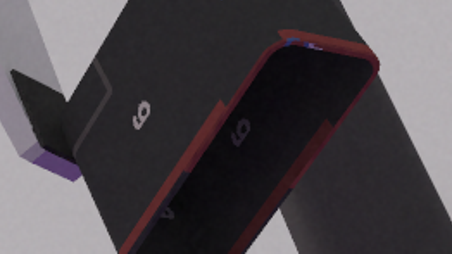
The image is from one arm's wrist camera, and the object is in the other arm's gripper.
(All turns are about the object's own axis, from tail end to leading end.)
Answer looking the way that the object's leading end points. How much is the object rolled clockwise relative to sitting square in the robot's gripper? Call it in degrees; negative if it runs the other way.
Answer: 20
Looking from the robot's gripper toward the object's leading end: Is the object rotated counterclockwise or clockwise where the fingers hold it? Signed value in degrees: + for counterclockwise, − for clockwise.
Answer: -20
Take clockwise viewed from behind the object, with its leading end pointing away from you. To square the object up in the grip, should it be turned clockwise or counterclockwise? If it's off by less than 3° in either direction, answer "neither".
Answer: Counterclockwise
